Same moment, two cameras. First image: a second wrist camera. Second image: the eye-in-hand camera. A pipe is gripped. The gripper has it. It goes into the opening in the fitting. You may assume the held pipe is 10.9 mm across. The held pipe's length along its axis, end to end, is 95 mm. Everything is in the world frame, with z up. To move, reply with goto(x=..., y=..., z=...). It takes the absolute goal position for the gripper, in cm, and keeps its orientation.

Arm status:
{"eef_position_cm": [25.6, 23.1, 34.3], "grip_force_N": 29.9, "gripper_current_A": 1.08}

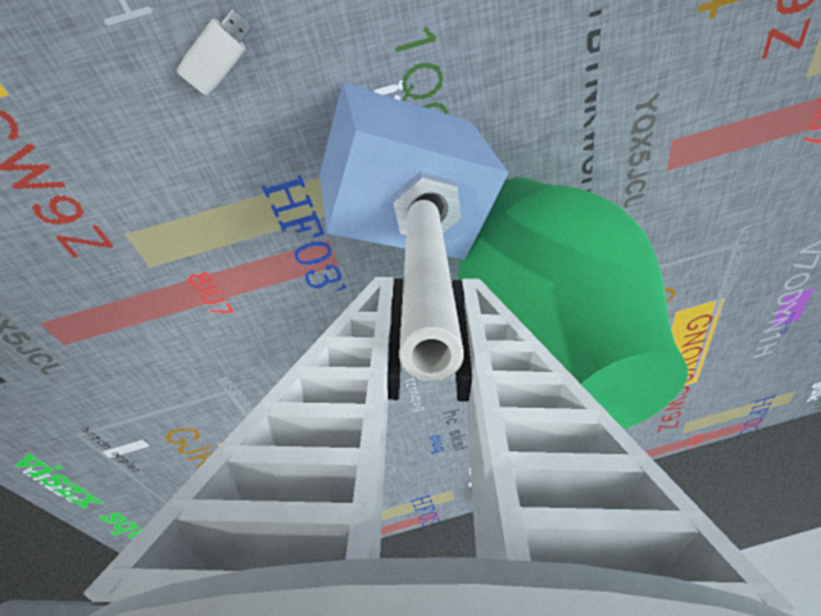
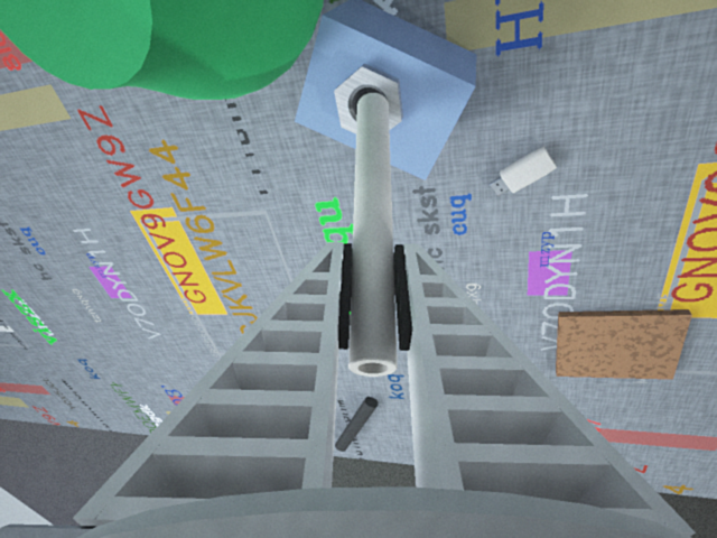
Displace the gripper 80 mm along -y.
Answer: goto(x=25.6, y=15.1, z=34.3)
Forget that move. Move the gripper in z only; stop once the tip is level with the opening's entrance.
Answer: goto(x=25.6, y=23.1, z=34.1)
